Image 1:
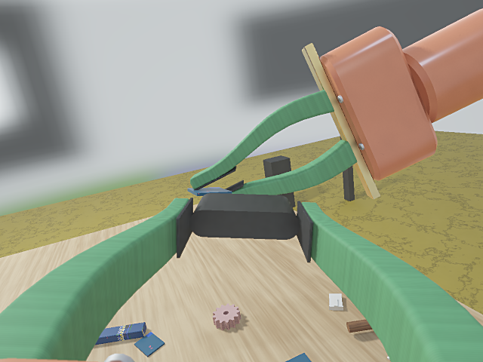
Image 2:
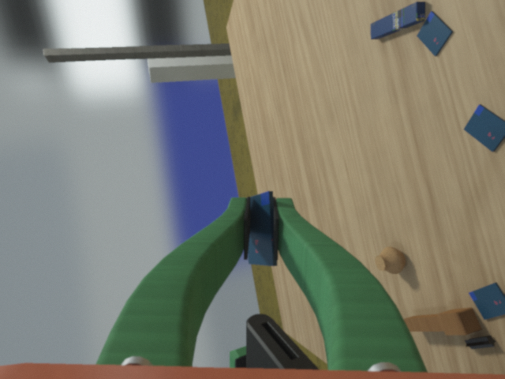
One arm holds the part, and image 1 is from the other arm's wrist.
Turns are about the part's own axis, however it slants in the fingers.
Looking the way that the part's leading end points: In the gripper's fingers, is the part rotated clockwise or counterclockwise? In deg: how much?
28 deg counterclockwise
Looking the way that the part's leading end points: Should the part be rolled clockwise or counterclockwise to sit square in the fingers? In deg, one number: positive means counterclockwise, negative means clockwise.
-28
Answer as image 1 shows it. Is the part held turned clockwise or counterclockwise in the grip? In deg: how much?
28 deg clockwise
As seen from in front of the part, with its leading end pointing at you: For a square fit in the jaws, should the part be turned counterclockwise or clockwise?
counterclockwise
